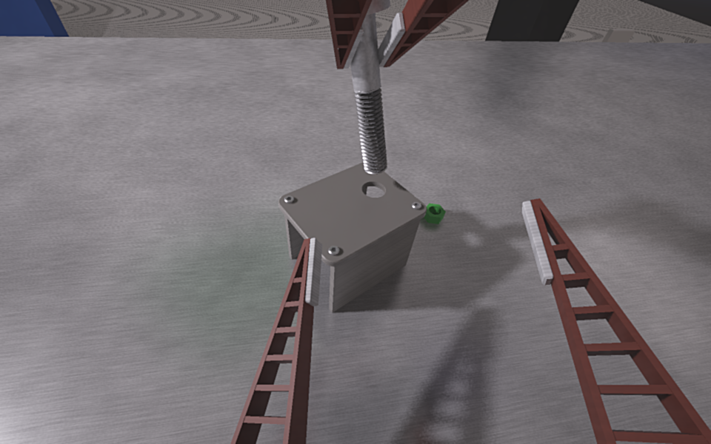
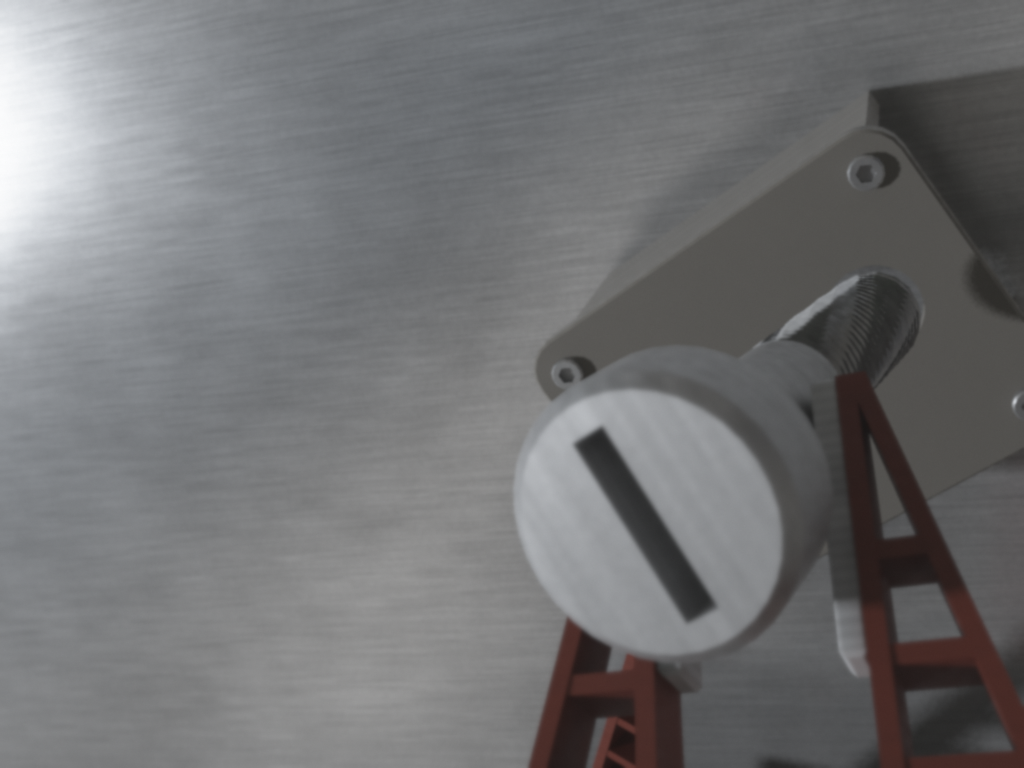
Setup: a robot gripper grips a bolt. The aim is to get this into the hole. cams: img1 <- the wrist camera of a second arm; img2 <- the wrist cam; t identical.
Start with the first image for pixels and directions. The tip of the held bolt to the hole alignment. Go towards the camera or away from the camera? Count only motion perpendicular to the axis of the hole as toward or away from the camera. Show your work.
The first image: leading end at (375, 168), hole at (373, 189)
The second image: leading end at (873, 317), hole at (874, 311)
Let g be the gap along the axis, d the offset away from the first image's camera, and s the offset to the right in the first image
s ≈ -0.6 mm
In the first image it looks 10.7 mm out along the axis: 0.76 g + 0.65 d = 10.7
In the second image it looks 0.8 mm out along the axis: 0.29 g - 0.94 d + 0.18 s = 0.8
Solving: g = 11.8 mm, d = 2.7 mm
Answer: towards
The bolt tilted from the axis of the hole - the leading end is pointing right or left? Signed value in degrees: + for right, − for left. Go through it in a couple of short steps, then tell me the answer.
Leading end at (375, 168)
50 mm back along its center line: (364, 63)
If it were straight, that would be at (391, 66)
The difference has a component of 26.9 px left
At about 2.51 px/mm, that's 26.9 / 2.51 = 10.7 mm
Its rear end leans asin(10.7 / 50) = 12° that way, so its leading end points right
Answer: 12
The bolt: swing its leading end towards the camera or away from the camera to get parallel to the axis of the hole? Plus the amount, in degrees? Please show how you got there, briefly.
If it were straight, the bolt would be seen about 53° from end-on
It's seen about 57° from end-on
Its rear end leans 57 - 53 = 4° away from the camera, so its leading end points towards the camera
Answer: 4° away
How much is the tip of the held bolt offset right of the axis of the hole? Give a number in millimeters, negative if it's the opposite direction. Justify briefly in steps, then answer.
Leading end at (375, 168), hole at (373, 189)
Gap along the axis ≈ 11.7 mm
Pushed straight in, it lands at (373, 185)
Its miss has a component of 1.1 px left
Scale that way ≈ 1.9 px/mm
Offset = 1.1 / 1.9 = 0.6 mm
Answer: -0.6
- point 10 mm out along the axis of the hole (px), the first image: (376, 174)
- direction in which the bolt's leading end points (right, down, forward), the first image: [0.14, 0.74, 0.65]
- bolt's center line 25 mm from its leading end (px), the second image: (824, 362)
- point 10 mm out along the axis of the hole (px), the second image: (874, 334)
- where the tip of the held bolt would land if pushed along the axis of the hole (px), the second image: (874, 291)
